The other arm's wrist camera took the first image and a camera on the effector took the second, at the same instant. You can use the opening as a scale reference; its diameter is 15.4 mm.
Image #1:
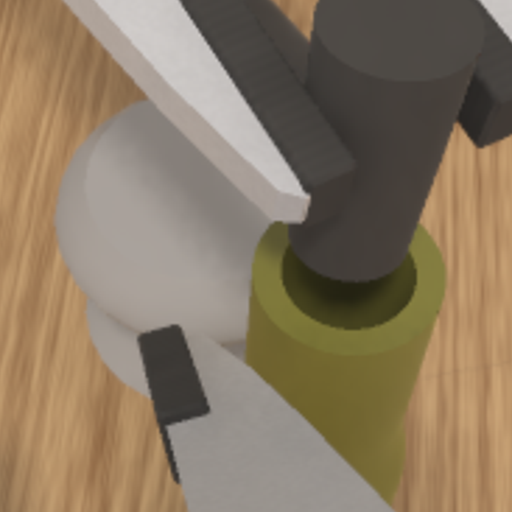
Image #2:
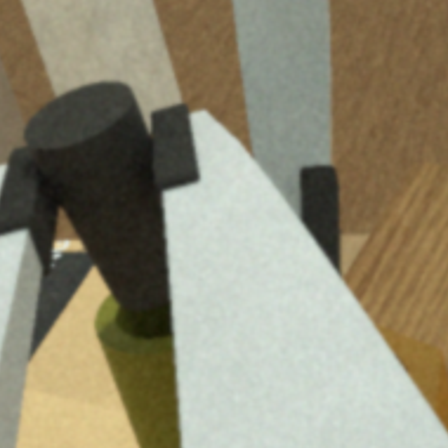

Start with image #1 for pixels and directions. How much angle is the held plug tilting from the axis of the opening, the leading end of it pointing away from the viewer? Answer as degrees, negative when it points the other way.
-6.0
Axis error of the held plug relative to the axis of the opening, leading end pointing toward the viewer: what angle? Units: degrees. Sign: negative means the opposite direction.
6.0
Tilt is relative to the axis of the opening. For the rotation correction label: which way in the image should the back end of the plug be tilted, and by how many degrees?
Left, 1.7°
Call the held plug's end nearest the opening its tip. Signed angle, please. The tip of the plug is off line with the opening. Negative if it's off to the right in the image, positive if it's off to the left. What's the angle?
1.7°
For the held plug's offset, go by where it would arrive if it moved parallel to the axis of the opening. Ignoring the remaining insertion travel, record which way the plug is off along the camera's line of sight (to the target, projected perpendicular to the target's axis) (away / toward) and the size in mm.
Away, 0.9 mm
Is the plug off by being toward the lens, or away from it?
Away from the lens, 0.9 mm.
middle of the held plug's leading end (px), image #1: [348, 234]
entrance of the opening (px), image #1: [348, 272]
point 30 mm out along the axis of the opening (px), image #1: [385, 89]
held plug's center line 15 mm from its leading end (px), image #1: [372, 135]
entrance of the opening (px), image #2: [165, 305]
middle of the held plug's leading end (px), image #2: [155, 277]
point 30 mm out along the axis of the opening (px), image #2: [107, 129]
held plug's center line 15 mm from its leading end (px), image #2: [117, 196]
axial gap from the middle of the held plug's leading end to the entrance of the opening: 0.58 cm
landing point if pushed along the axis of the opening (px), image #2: [166, 309]
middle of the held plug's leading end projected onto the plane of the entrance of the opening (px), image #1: [342, 264]
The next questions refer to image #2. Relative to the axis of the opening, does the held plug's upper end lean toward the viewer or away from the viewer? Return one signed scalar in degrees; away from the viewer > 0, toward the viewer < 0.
-2.8
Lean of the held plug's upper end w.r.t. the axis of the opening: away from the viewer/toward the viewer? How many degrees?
toward, 2.8°
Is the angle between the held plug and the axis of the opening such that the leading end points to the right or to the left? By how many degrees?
right, 5.6°
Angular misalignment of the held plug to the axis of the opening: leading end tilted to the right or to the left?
right
